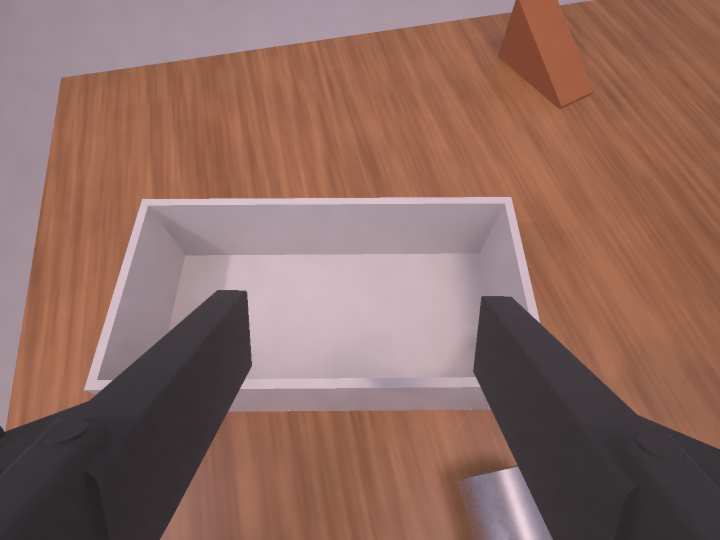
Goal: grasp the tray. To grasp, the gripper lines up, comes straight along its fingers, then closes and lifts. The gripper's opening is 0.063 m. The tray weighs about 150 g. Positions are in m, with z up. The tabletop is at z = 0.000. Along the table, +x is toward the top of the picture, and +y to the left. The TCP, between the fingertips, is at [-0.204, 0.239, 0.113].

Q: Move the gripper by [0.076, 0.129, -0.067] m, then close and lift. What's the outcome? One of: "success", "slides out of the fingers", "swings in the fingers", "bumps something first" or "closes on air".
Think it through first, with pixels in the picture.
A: Open fingertips: [47, 233] and [170, 235]
Their height above the table: 0.046 m
Way in: clear.
The fingers overlap it by 0.022 m from their tips.
Width at the pads: 0.004 m
Once gripped, the pads press on it head-on.
Weight: about 150 g
Center of mass: [328, 310]
The pads can hold that.
Answer: success
